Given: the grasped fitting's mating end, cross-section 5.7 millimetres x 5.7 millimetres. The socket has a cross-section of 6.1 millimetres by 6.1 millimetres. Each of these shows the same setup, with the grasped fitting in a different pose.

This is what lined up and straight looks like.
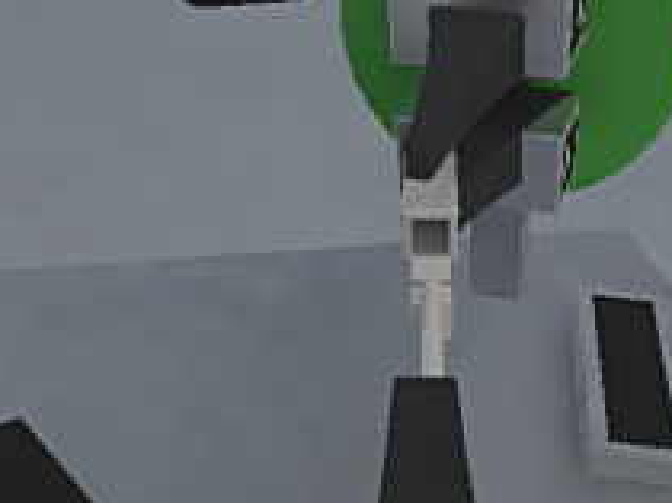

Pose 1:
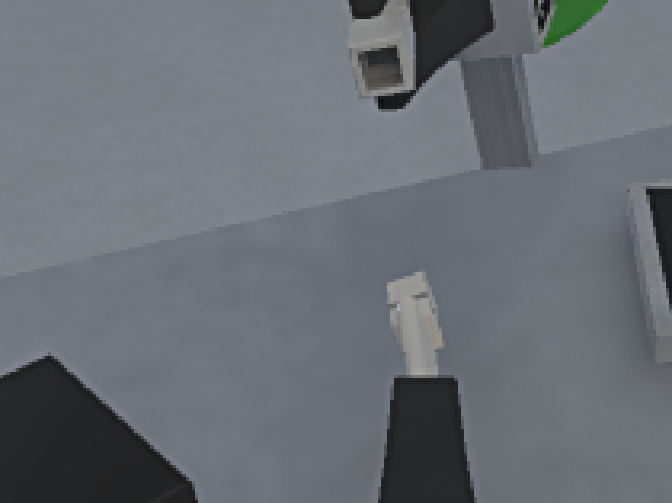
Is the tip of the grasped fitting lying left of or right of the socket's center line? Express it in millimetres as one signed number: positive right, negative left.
6

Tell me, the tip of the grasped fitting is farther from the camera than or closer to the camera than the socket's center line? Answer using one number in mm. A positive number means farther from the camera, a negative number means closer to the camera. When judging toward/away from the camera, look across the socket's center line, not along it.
25

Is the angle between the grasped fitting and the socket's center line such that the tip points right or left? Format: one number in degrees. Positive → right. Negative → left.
-4
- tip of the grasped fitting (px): [411, 292]
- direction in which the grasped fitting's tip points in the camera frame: [-0.06, -0.59, 0.80]

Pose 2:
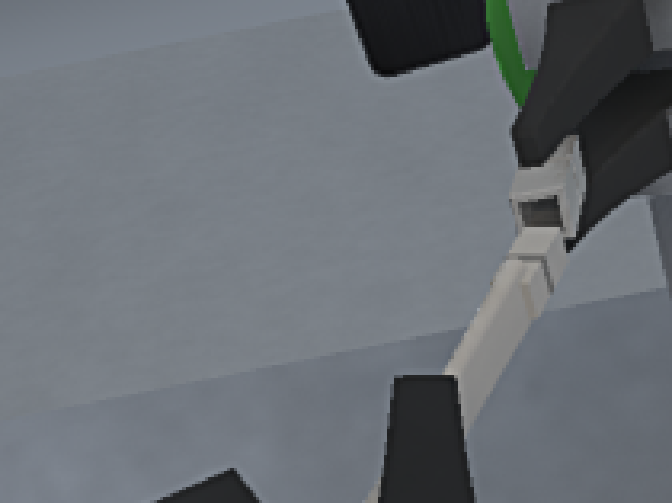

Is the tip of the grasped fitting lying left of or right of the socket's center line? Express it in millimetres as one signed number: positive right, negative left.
2

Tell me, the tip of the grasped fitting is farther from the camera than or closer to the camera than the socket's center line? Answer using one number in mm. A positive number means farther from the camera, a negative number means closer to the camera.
-3

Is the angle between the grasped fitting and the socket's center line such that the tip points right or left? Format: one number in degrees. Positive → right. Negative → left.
10
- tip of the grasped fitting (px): [546, 243]
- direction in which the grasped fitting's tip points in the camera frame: [0.41, -0.69, 0.60]

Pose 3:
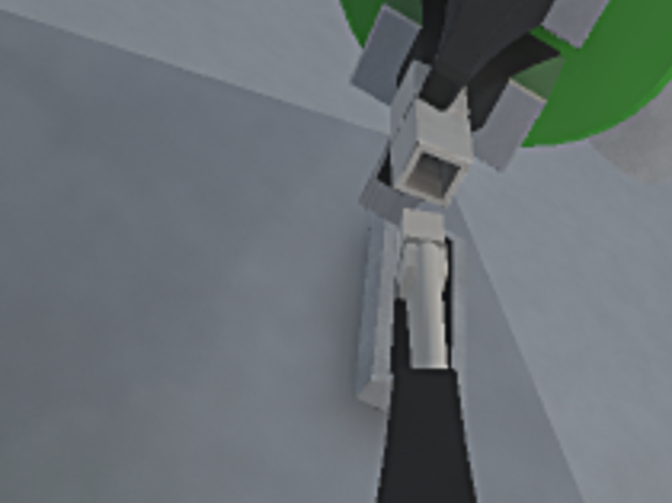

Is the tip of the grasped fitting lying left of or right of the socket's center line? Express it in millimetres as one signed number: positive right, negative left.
-2

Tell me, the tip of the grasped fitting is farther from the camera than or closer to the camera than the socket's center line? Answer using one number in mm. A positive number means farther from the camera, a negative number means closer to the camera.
7

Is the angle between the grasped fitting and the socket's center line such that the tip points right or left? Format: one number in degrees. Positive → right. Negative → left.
-1
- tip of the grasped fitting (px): [418, 226]
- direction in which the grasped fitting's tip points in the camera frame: [-0.03, -0.74, 0.68]

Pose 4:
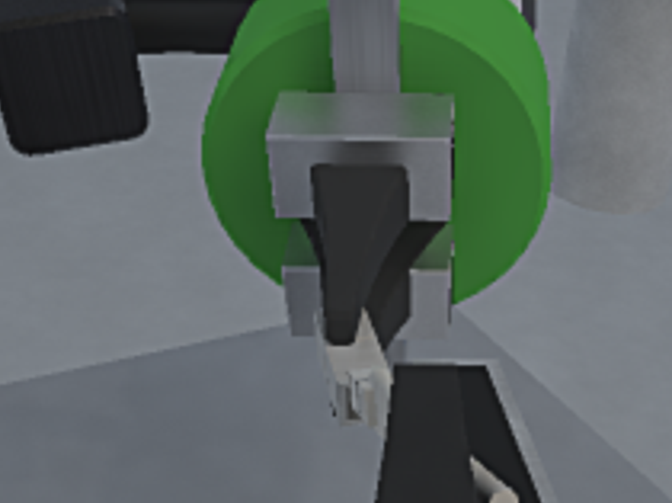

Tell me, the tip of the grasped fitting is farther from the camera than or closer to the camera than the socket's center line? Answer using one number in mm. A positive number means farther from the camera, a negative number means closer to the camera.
-4

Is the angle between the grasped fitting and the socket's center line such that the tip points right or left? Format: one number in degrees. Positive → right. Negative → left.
-6
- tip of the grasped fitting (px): [367, 385]
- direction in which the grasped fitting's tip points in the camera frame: [-0.22, -0.28, 0.93]

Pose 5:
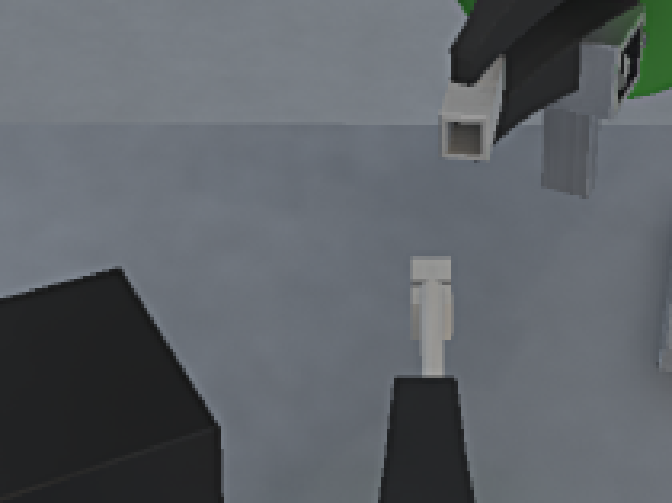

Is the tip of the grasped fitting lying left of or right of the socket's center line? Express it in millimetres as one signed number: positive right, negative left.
0

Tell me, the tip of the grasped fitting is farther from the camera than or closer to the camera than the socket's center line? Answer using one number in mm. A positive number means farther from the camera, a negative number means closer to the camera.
-1

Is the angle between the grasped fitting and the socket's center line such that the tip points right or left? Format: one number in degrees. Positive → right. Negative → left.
-8
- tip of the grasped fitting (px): [430, 273]
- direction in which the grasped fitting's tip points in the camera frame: [0.01, -0.64, 0.77]

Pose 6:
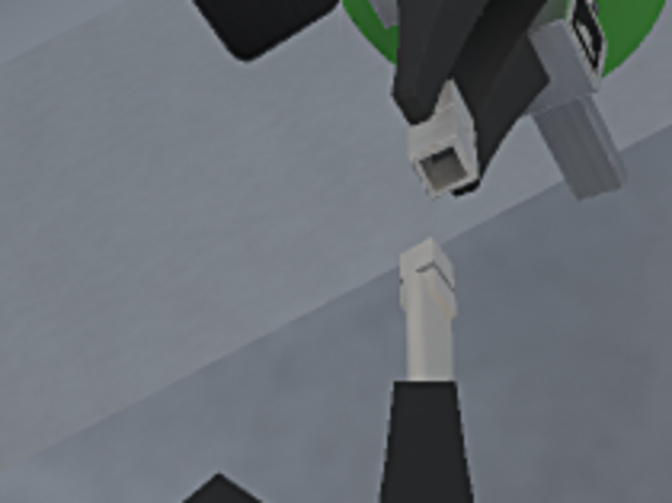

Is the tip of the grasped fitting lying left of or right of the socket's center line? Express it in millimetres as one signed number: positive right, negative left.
-3

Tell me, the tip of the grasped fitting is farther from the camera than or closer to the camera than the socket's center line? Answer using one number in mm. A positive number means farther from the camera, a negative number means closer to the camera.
2

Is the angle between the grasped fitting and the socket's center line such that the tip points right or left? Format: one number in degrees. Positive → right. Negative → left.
-1
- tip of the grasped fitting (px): [426, 259]
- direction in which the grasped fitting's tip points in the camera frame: [-0.01, -0.67, 0.74]

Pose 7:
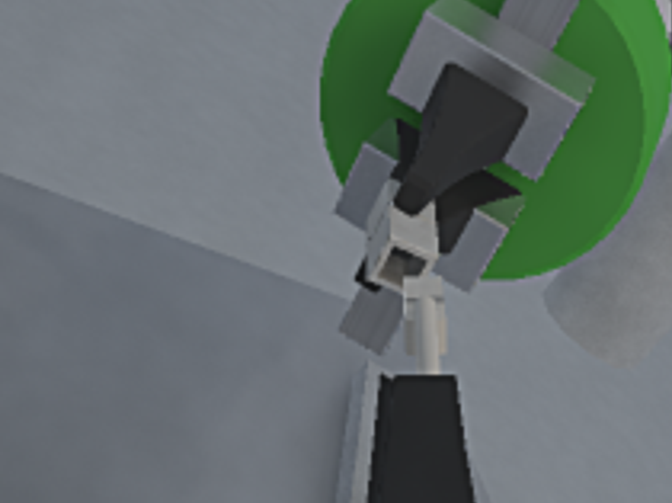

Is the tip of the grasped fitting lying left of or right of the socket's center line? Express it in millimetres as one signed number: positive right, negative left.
3

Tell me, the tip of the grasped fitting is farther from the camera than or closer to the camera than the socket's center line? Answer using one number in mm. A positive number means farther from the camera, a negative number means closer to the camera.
-1

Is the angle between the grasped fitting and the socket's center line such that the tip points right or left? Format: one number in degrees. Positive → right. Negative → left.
0
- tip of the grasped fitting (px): [422, 292]
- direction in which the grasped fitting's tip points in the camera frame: [-0.02, -0.59, 0.80]
